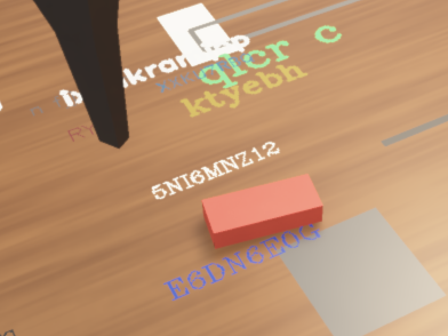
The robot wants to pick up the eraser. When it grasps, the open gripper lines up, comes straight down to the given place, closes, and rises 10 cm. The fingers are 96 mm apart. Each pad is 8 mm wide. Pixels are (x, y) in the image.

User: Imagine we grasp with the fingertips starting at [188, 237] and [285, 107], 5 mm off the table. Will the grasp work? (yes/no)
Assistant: no
